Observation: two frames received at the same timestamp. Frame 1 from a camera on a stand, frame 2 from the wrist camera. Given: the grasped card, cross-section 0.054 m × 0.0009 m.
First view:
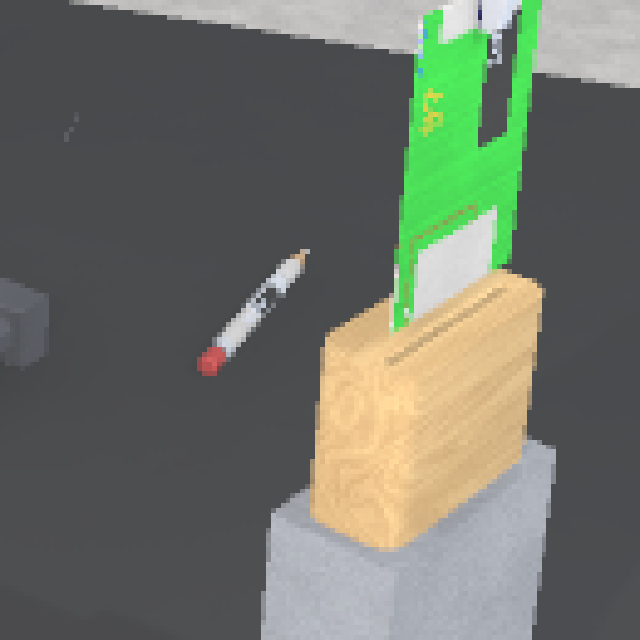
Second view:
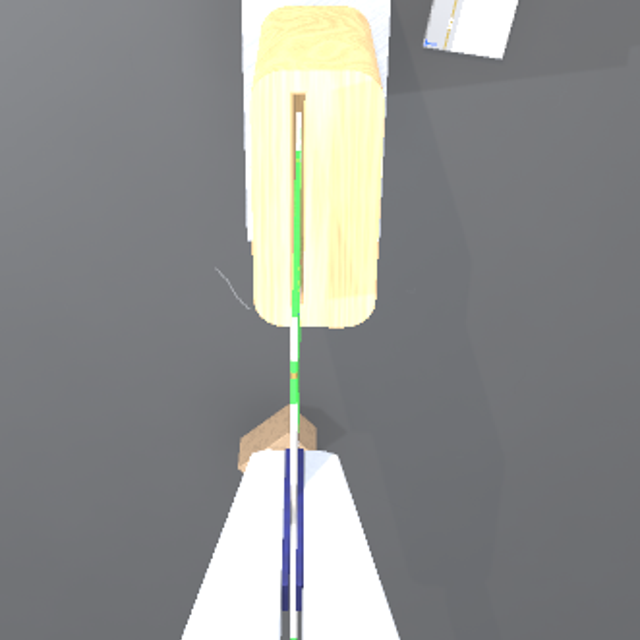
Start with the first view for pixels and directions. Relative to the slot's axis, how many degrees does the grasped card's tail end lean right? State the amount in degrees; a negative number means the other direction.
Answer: -0.1
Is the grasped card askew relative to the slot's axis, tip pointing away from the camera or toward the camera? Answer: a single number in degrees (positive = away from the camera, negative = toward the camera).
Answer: 0.0
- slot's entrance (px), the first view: [448, 321]
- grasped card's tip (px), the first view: [451, 296]
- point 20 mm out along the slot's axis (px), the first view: [456, 254]
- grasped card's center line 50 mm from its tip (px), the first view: [470, 121]
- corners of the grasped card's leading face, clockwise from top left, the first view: [392, 331], [503, 261], [506, 262], [395, 333]
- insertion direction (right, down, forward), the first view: [-0.10, 0.89, 0.44]
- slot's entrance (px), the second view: [298, 206]
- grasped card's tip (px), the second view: [298, 222]
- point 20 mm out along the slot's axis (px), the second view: [297, 250]
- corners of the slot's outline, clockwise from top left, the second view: [292, 94], [305, 94], [303, 306], [292, 306]
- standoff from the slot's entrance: 7.6 mm
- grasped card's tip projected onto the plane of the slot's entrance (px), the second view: [299, 206]
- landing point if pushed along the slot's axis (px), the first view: [448, 321]
